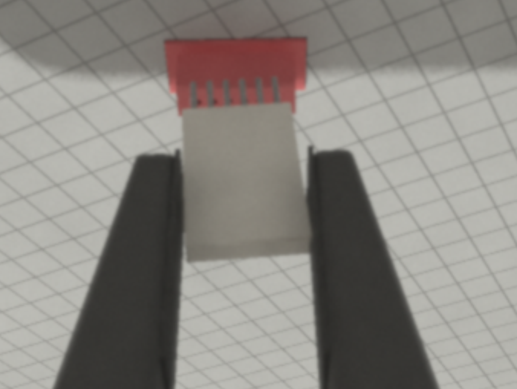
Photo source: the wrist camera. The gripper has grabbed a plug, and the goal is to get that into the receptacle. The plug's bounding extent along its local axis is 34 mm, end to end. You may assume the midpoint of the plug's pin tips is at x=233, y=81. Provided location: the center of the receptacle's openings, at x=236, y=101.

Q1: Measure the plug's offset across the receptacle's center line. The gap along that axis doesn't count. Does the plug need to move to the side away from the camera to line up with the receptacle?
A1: Yes
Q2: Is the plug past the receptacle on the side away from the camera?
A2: No
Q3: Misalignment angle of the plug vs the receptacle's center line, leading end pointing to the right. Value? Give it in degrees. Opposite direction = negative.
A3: -4
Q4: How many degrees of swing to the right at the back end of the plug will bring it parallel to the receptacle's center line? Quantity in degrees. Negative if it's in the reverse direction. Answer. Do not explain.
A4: -4
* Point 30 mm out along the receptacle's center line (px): x=235, y=248
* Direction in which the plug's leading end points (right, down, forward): [-0.09, -0.68, 0.73]
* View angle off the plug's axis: 40°
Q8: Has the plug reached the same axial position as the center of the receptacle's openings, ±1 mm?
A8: Yes
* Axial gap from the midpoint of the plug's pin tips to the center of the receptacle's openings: 0.001 m
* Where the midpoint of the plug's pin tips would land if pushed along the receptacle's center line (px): x=233, y=79
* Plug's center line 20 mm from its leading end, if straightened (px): x=233, y=174
